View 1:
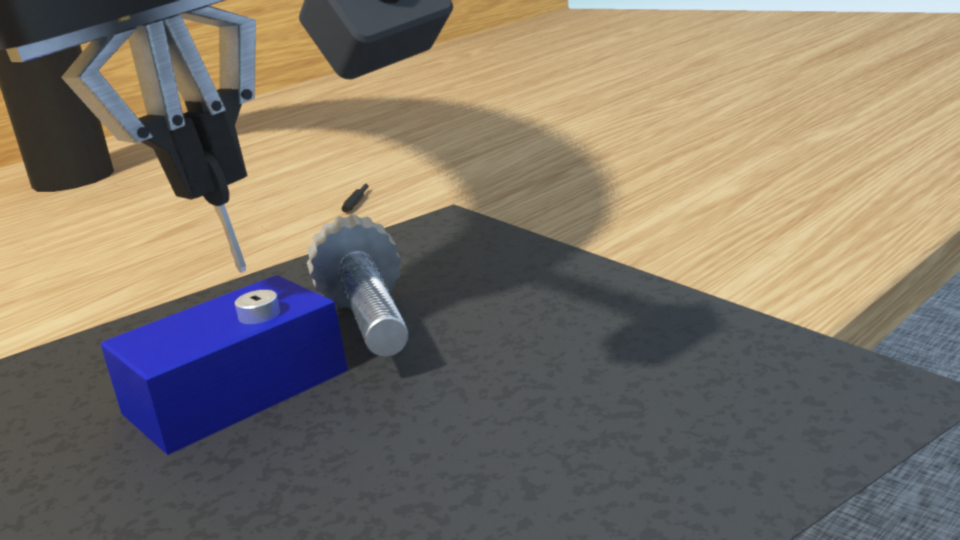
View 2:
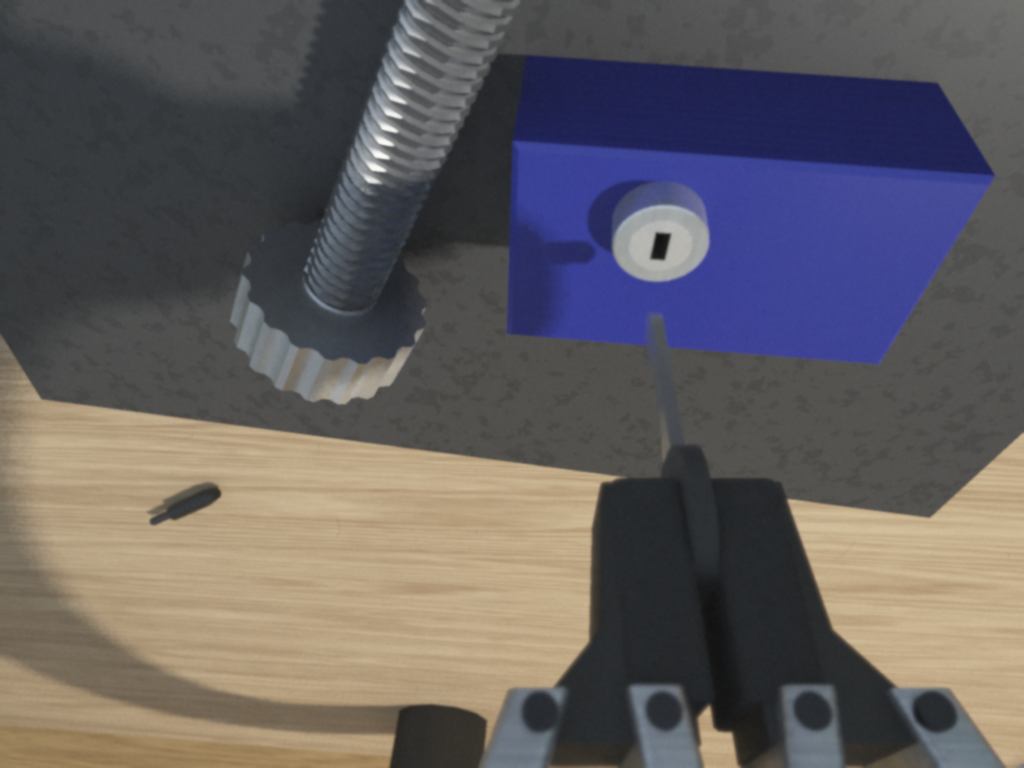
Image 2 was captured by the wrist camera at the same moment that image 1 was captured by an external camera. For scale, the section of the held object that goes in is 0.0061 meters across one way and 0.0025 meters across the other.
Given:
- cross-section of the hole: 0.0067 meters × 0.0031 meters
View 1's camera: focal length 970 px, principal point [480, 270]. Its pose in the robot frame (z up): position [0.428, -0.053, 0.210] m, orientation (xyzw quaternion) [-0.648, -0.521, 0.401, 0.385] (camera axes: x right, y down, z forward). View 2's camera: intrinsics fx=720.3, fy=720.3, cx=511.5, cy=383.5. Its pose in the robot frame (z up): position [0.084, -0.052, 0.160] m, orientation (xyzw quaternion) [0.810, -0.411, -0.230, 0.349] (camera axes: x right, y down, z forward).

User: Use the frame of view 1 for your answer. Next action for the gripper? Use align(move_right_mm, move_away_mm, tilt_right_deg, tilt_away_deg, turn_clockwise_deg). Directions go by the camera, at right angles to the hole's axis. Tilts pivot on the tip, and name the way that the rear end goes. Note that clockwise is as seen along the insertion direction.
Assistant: align(2.9, -8.2, 6, -2, 1)
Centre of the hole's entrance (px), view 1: [255, 298]
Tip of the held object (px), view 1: [242, 271]
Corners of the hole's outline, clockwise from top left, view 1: [249, 297], [255, 295], [262, 298], [256, 301]
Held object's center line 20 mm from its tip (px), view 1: [228, 230]
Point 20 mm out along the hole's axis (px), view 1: [246, 256]
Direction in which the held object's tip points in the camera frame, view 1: [0.23, 0.90, 0.38]
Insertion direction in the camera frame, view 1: [0.12, 0.92, 0.38]
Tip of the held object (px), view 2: [652, 315]
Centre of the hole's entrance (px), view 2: [660, 246]
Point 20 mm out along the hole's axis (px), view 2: [665, 317]
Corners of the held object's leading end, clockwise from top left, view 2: [646, 312], [659, 312], [657, 318], [645, 318]
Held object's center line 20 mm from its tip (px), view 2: [665, 398]
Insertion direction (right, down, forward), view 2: [0.09, -0.75, 0.65]
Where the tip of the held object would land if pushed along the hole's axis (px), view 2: [650, 279]
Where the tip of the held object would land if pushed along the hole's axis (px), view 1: [247, 293]
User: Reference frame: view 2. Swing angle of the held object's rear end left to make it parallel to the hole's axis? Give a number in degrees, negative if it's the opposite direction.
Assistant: 4
